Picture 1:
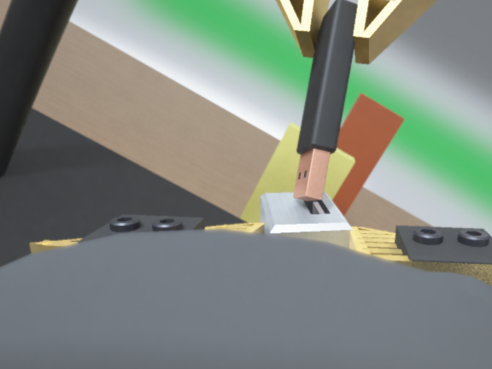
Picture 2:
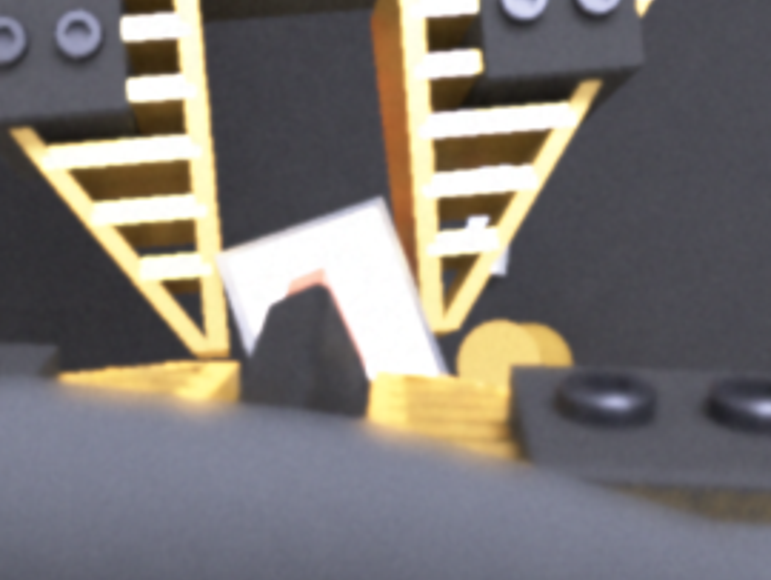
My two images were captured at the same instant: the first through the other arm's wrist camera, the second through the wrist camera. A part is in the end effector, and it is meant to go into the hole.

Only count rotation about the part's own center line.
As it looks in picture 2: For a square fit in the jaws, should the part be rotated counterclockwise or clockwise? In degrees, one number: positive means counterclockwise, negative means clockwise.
-25

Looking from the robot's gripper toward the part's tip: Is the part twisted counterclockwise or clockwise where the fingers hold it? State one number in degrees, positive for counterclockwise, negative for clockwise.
25
